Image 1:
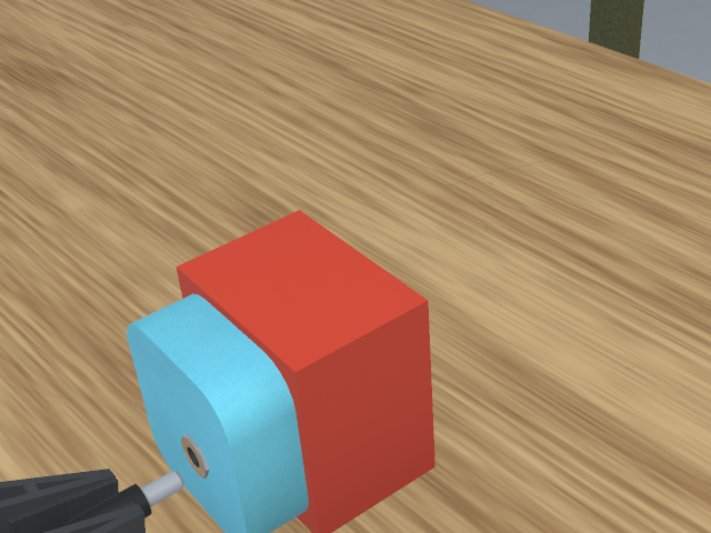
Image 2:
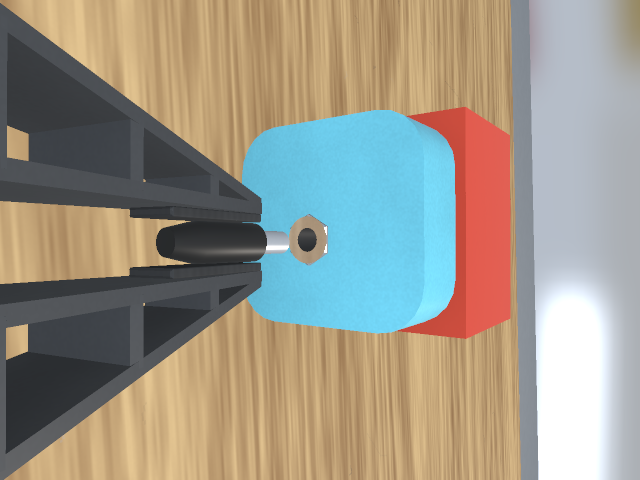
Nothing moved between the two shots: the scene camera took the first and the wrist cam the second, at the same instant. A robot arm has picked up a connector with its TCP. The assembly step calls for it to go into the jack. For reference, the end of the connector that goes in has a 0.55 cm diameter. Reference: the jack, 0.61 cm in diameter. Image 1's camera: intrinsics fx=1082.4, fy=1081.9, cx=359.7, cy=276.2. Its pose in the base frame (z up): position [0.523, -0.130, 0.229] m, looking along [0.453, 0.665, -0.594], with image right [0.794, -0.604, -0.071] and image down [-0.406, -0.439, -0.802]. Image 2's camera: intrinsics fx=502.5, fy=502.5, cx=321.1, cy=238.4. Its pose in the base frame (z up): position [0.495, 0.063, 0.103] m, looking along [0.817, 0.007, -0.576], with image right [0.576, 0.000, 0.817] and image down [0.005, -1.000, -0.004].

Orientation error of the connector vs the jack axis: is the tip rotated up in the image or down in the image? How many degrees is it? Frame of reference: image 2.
0°

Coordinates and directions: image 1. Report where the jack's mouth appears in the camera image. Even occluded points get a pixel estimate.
(193, 457)

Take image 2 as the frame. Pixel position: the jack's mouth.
(307, 239)

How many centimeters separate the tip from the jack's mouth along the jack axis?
0.5 cm

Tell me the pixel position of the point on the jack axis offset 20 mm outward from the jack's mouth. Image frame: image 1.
(125, 495)

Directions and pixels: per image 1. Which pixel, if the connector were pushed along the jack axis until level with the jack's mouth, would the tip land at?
(196, 468)

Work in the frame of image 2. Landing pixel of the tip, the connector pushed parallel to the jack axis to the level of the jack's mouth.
(295, 242)

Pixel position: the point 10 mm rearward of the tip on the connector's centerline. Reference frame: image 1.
(146, 497)

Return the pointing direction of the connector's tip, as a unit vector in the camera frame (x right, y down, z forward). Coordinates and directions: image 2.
[0.58, 0.01, 0.82]

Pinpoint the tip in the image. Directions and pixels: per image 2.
(282, 242)

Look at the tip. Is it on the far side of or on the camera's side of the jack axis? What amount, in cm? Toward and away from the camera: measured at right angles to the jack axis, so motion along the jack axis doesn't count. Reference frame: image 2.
Far side, 0.4 cm

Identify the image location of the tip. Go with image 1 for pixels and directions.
(180, 478)

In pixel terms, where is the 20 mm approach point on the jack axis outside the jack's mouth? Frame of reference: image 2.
(252, 239)

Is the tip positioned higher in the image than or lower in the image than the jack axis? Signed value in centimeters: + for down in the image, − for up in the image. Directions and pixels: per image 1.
+0.3
